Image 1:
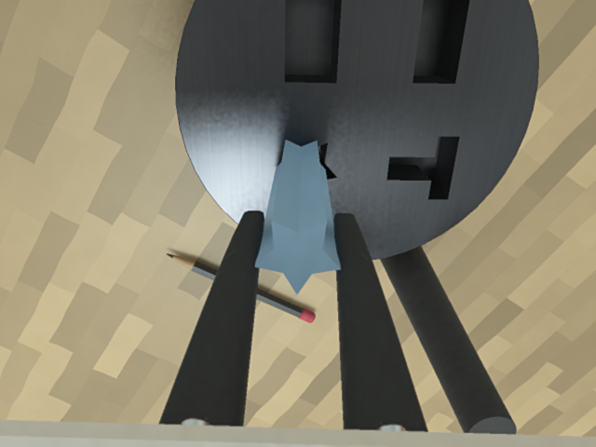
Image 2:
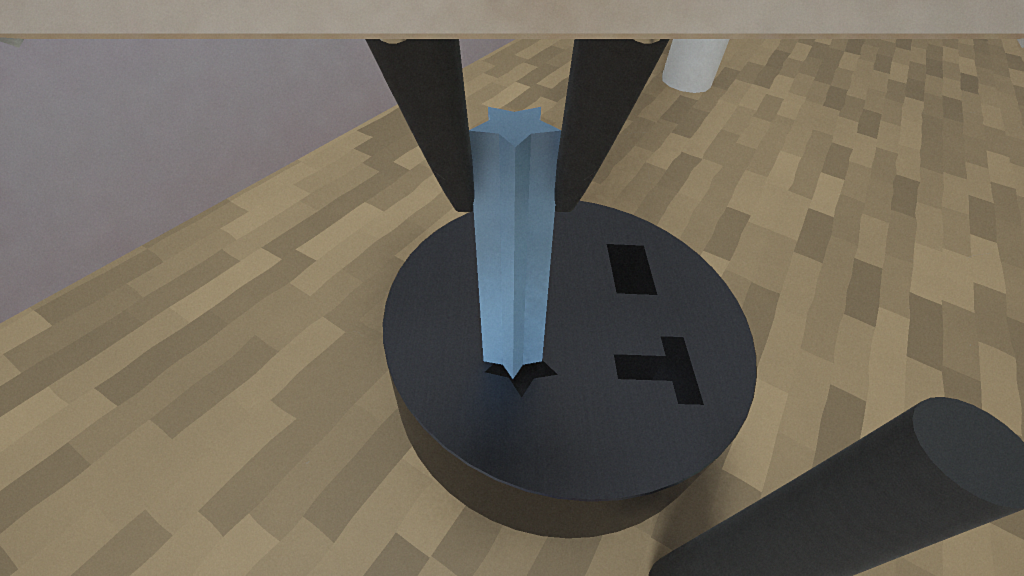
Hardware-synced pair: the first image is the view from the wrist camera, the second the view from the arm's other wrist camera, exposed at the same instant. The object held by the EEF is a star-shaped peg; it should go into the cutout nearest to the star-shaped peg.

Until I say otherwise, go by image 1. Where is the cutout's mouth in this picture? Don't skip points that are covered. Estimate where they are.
[307, 168]
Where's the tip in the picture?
[300, 161]
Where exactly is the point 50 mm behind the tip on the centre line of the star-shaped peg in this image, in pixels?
[299, 196]
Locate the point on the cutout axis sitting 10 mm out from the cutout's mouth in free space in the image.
[308, 175]
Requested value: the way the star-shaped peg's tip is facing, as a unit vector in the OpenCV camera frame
[0.01, -0.39, 0.92]
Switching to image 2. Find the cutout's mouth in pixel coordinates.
[521, 363]
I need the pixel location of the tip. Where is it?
[512, 353]
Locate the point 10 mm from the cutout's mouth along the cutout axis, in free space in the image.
[523, 349]
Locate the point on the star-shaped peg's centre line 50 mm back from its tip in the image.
[513, 263]
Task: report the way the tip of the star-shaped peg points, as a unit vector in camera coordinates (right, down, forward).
[0.00, 0.70, 0.71]
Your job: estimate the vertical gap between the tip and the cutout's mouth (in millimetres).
1.1 mm
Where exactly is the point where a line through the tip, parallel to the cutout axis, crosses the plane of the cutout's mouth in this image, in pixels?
[512, 355]
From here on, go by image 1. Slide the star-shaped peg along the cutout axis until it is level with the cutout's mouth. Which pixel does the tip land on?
[300, 160]
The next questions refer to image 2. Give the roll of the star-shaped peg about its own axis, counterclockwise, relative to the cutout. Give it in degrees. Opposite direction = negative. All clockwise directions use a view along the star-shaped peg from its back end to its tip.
0
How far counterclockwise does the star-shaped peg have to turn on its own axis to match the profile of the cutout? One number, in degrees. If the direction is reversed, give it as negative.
0
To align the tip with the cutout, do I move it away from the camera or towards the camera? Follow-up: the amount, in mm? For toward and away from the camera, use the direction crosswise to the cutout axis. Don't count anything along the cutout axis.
towards, 3.4 mm
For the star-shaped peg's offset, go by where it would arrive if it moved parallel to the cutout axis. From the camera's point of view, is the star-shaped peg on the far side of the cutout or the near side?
The far side
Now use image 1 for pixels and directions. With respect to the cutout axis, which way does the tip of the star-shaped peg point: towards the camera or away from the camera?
away
